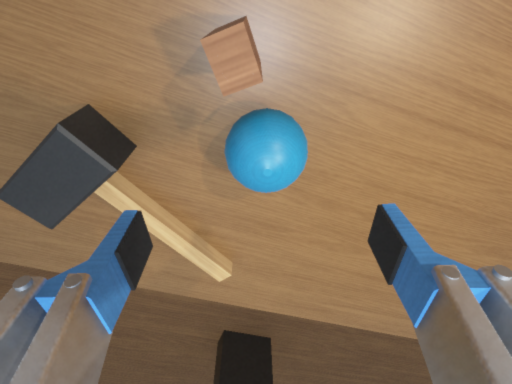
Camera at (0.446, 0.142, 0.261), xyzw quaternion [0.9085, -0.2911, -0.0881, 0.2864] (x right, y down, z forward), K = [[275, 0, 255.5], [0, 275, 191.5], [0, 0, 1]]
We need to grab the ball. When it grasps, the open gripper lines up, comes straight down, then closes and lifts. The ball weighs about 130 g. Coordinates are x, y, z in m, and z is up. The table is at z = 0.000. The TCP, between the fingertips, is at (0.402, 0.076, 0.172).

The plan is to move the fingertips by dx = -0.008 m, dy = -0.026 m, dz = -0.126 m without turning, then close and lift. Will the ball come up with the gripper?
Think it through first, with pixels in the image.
Open fingertips: (211, 151) and (322, 148)
Their height above the table: 0.046 m
Way in: clear.
The fingers overlap it by 0.028 m from their tips.
Width at the pads: 0.070 m
Once gripped, the pads press on it about 10° from head-on.
Weight: about 130 g
Center of mass: (266, 151), 0.006 m horizontally from the middle of where it's gripped
The pads can hold that.
Answer: Yes

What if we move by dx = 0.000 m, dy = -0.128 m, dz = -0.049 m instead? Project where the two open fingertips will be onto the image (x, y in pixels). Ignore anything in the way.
(290, 284) and (412, 281)

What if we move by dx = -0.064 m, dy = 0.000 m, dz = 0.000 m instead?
(61, 283) and (250, 279)
